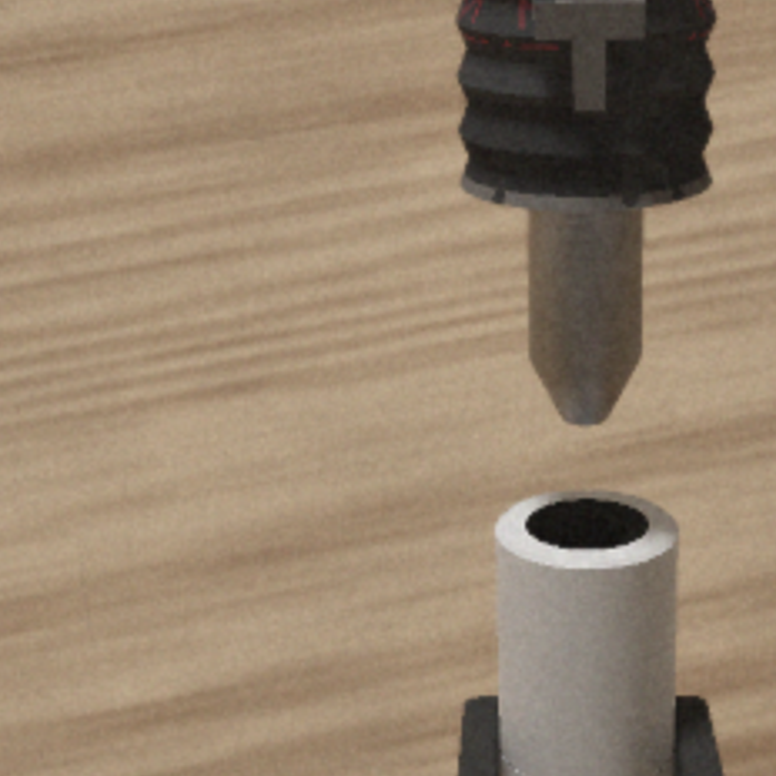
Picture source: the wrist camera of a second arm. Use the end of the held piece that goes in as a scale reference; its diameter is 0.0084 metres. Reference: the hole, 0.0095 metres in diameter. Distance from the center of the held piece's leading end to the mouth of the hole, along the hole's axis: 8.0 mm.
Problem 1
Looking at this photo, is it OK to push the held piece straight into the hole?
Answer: Not yet. Move the held piece 1.8 mm toward the camera. Then slide it straight in.
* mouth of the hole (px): [586, 524]
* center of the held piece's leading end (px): [584, 417]
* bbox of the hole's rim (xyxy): [525, 499, 649, 550]
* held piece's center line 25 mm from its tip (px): [585, 84]
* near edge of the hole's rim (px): [586, 550]
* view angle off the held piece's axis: 69°
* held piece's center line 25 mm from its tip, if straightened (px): [584, 84]
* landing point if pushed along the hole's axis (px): [584, 514]
